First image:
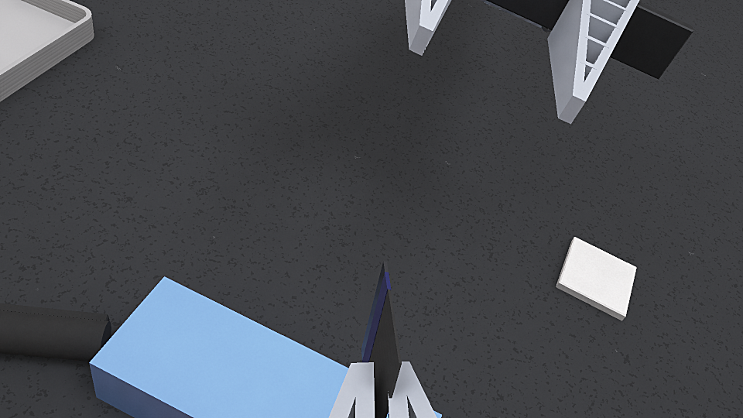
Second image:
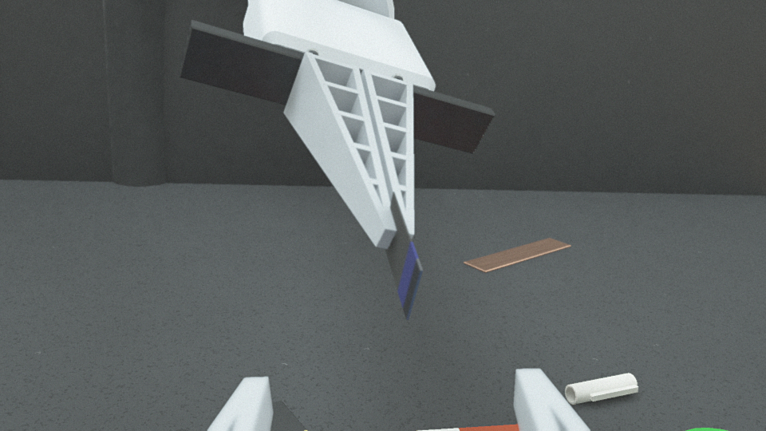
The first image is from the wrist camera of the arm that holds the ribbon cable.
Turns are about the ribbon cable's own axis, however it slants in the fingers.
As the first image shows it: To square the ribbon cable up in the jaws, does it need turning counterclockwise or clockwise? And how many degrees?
Counterclockwise, 14°
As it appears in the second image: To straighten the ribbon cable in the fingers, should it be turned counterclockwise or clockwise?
Clockwise
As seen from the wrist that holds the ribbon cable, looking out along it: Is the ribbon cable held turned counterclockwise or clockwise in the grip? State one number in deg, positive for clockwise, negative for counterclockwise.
14
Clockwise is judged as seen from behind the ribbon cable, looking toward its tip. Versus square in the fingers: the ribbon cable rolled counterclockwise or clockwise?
Clockwise
